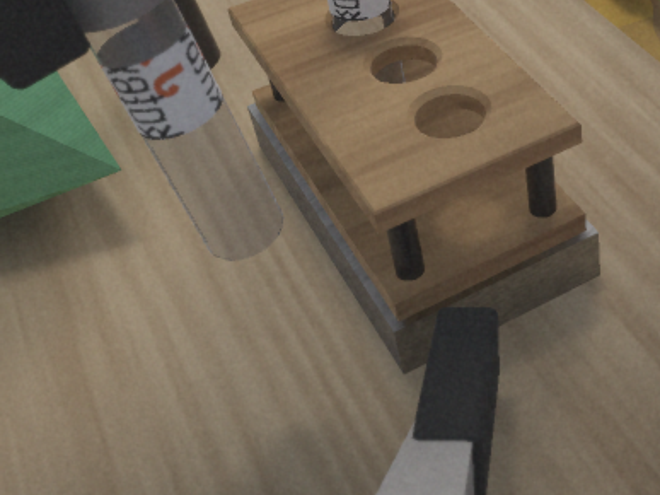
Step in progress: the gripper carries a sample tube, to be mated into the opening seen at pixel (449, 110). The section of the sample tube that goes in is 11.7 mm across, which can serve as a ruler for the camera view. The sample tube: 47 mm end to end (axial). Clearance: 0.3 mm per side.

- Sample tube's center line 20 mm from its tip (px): [190, 129]
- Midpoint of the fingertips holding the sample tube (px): [124, 5]
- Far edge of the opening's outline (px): [441, 90]
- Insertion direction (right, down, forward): [0.06, 0.77, 0.64]
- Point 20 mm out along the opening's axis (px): [434, 11]
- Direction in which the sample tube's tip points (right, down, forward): [0.22, 0.77, 0.60]
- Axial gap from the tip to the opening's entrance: 2 mm
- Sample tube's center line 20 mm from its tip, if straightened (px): [212, 129]
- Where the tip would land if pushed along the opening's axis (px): [251, 244]
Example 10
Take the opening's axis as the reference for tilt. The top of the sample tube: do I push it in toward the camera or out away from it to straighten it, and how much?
In toward the camera, 4 degrees
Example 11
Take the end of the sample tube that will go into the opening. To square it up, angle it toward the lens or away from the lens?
Away from the lens
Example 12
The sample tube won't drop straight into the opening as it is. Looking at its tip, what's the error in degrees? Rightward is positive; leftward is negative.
+8°
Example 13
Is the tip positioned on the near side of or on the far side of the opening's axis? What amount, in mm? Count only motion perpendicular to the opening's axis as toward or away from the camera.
Near side, 21 mm
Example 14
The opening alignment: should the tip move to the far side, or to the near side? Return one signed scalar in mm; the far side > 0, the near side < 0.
21
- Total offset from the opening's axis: 40 mm
